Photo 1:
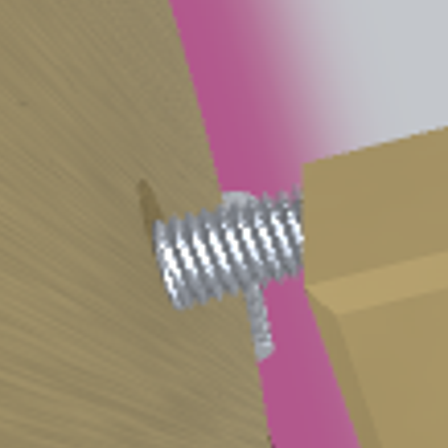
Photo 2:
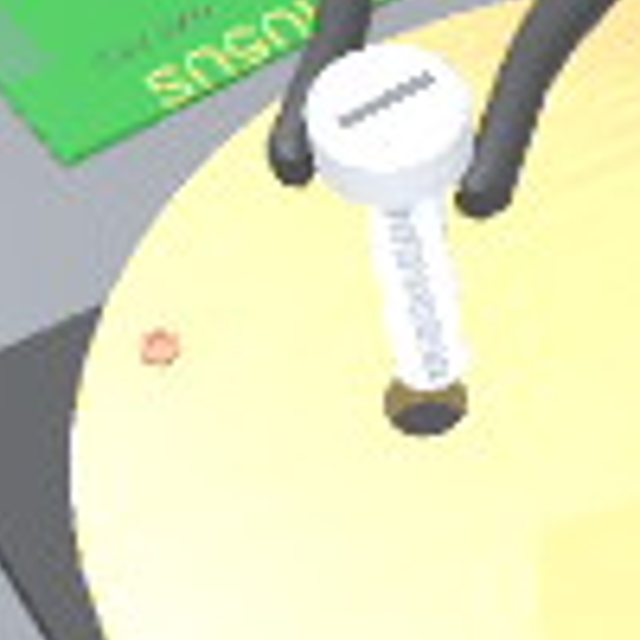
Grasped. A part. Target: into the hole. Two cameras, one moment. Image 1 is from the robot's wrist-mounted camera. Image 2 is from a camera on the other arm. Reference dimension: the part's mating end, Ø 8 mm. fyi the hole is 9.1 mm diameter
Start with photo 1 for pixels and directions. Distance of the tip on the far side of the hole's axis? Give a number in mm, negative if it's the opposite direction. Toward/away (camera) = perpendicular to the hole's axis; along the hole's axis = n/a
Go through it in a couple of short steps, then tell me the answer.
Photo 1: tip at (165, 266), hole at (156, 230)
Photo 2: tip at (428, 362), hole at (425, 402)
Let g be the gap along the axis, d the offset away from photo 1's camera, and s the offset downward in photo 1
s ≈ 3.1 mm
In photo 1 it looks -0.2 mm out along the axis: 0.98 g + 0.19 d = -0.2
In photo 2 it looks 0.7 mm across the axis (right is positive): -0.75 d - 0.66 s = 0.7
Solving: g = 0.5 mm, d = -3.7 mm
=> -3.7
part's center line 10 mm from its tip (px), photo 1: (284, 235)
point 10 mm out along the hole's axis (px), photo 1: (271, 197)
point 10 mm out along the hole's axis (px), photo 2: (419, 342)
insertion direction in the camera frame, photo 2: [-0.02, 0.54, 0.84]
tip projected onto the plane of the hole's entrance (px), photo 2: (429, 365)
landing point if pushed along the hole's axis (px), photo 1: (158, 268)
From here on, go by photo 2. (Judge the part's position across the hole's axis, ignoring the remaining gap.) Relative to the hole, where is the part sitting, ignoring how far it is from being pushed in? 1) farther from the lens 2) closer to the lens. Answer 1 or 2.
1
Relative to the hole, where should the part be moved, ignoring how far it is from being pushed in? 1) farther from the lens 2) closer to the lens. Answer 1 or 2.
2
